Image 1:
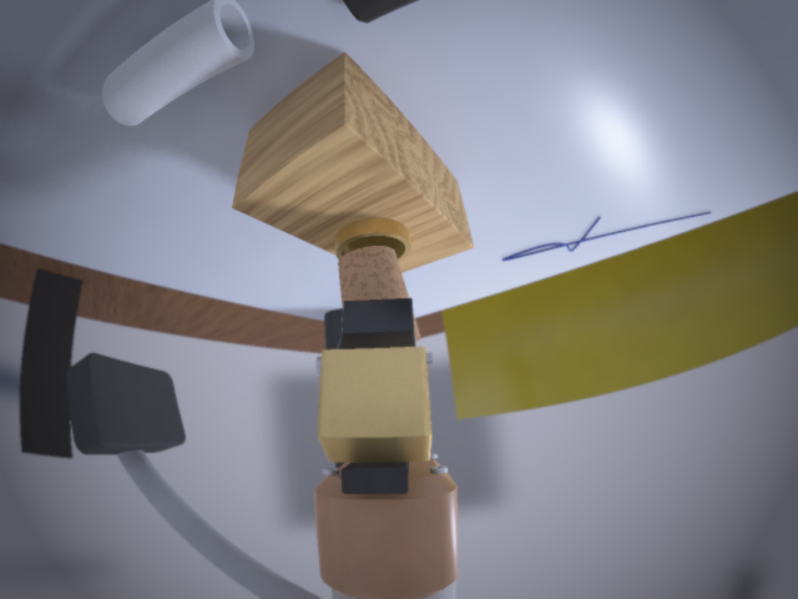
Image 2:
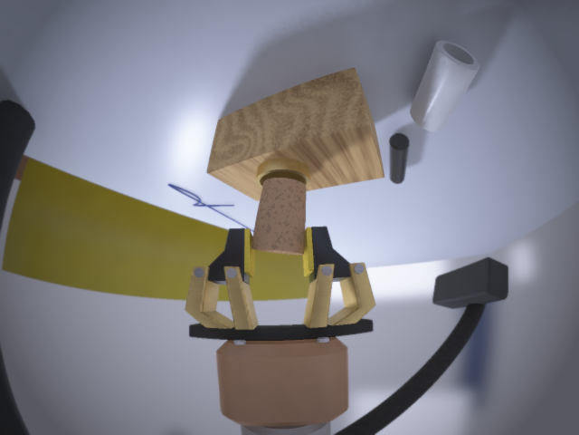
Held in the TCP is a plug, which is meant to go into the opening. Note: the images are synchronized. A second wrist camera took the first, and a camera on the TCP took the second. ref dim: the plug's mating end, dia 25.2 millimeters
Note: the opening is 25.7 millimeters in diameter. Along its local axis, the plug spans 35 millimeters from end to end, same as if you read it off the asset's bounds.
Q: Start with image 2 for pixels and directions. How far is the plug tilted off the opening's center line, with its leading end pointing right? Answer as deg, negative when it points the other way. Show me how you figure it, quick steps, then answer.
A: Leading end at [284, 185]
30 mm back along its center line: [278, 242]
If it were straight, that would be at [283, 241]
The difference has a component of 4.8 px left
At about 2.02 px/mm, that's 4.8 / 2.02 = 2.4 mm
Its tail end leans asin(2.4 / 30) = 5° that way, so its leading end points right
=> 5
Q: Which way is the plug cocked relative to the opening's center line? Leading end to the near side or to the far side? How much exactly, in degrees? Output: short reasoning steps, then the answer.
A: If it were straight, the plug would be seen about 65° from end-on
It's seen about 71° from end-on
Its tail end leans 71 - 65 = 6° to the far side, so its leading end points to the near side
=> near side, 6°
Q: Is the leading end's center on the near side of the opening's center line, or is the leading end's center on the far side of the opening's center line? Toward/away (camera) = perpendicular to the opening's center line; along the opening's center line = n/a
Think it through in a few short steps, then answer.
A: Image 2: leading end at [284, 185], opening at [283, 182]
Image 1: leading end at [366, 258], opening at [373, 252]
Let g be the gap along the axis, d the offset away from image 2's camera, and s the offset to the right in image 2
s ≈ 0.9 mm
In image 2 it looks 1.5 mm out along the axis: 0.9 g + 0.44 d = 1.5
In image 1 it looks -2.8 mm across the axis (right is positive): 1.0 d - 0.06 s = -2.8
Solving: g = 3.0 mm, d = -2.7 mm
=> near side
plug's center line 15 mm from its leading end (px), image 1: [374, 295]
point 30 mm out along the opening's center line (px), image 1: [380, 325]
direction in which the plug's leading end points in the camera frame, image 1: [-0.22, -0.95, 0.24]
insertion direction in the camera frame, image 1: [-0.11, -0.94, 0.31]
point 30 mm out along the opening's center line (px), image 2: [281, 236]
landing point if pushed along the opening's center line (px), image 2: [284, 180]
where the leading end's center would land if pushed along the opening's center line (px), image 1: [366, 251]
